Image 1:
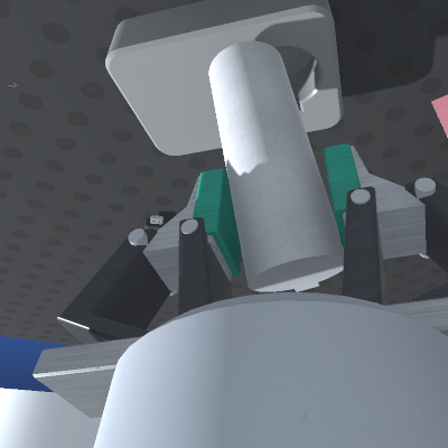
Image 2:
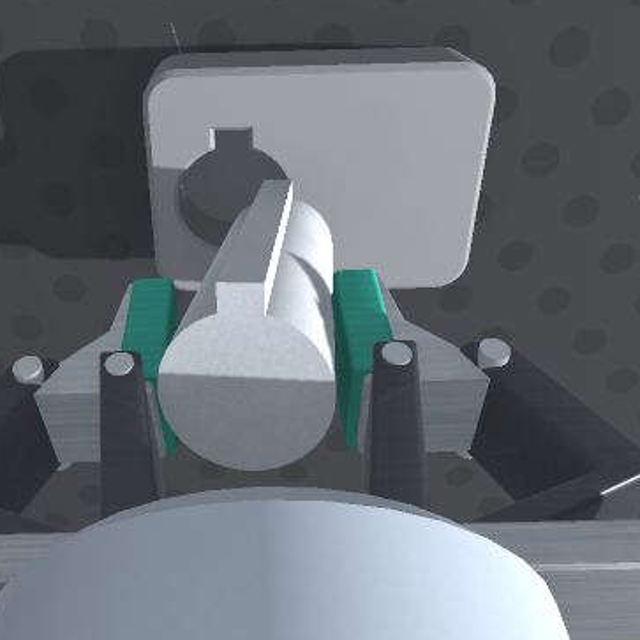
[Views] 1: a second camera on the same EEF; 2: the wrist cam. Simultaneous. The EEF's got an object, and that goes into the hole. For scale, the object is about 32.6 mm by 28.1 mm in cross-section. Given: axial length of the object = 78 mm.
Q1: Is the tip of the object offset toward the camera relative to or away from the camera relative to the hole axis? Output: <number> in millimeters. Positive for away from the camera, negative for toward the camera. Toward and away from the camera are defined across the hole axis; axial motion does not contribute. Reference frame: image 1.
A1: -9.7
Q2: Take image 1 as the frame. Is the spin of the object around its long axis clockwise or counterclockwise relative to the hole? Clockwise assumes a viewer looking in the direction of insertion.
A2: counterclockwise
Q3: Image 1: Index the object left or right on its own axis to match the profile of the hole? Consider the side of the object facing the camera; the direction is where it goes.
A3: right
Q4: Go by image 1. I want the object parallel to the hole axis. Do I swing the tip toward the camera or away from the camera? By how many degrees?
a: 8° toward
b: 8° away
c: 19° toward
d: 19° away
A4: b
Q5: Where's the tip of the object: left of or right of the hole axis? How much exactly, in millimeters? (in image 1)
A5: left, 14.0 mm
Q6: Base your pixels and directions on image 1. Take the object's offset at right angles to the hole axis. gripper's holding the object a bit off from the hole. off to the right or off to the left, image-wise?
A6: to the left
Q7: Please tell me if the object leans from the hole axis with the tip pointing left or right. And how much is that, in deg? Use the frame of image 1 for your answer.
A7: left, 9°
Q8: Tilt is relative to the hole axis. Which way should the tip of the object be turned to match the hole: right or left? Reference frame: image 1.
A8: Right
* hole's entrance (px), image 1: [283, 79]
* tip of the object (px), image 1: [246, 70]
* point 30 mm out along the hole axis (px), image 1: [289, 134]
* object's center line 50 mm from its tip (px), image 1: [275, 185]
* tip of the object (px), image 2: [279, 247]
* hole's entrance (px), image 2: [232, 201]
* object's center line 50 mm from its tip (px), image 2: [261, 322]
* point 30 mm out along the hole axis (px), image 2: [232, 252]
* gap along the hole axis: 4.6 mm
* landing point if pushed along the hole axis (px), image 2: [278, 239]
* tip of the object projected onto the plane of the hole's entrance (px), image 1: [245, 62]
